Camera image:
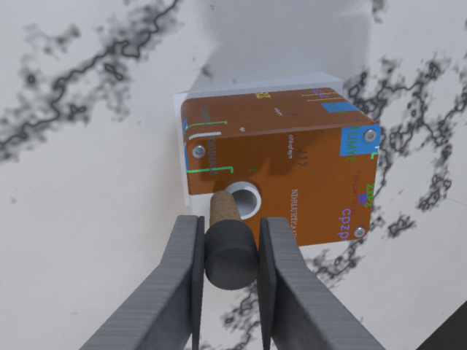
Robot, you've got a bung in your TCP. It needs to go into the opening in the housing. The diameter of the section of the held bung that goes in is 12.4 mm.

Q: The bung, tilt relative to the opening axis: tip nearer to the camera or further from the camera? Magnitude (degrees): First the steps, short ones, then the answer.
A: Tip at (222, 201)
30 mm back along its center line: (228, 242)
If it were straight, that would be at (232, 246)
The difference has a component of 4.2 px nearer to the camera
At about 2.43 px/mm, that's 4.2 / 2.43 = 1.7 mm
Its back end leans asin(1.7 / 30) = 3° that way, so its tip points further from the camera
Answer: further, 3°
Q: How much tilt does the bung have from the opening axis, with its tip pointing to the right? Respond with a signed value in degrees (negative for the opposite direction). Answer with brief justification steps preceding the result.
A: Tip at (222, 201)
30 mm back along its center line: (228, 242)
If it were straight, that would be at (232, 246)
The difference has a component of 2.5 px to the left
At about 2.99 px/mm, that's 2.5 / 2.99 = 0.8 mm
Its back end leans asin(0.8 / 30) = 2° that way, so its tip points to the right
Answer: 2
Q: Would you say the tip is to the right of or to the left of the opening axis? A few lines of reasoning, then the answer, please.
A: Tip at (222, 201), opening at (241, 203)
Gap along the axis ≈ 1.6 mm
Pushed straight in, it lands at (221, 199)
Its miss has a component of 18.6 px to the left
Scale that way ≈ 2.48 px/mm
Offset = 18.6 / 2.48 = 7.5 mm
Answer: left
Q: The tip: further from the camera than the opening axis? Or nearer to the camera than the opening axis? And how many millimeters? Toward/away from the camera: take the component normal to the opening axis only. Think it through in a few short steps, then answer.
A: Tip at (222, 201), opening at (241, 203)
Gap along the axis ≈ 1.6 mm
Pushed straight in, it lands at (221, 199)
Its miss has a component of 8.8 px nearer to the camera
Scale that way ≈ 2.12 px/mm
Offset = 8.8 / 2.12 = 4.2 mm
Answer: nearer, 4.2 mm
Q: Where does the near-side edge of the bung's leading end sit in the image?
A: (219, 191)
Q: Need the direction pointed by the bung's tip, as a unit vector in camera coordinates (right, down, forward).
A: [-0.10, -0.40, 0.91]
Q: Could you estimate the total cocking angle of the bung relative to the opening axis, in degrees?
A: 4°
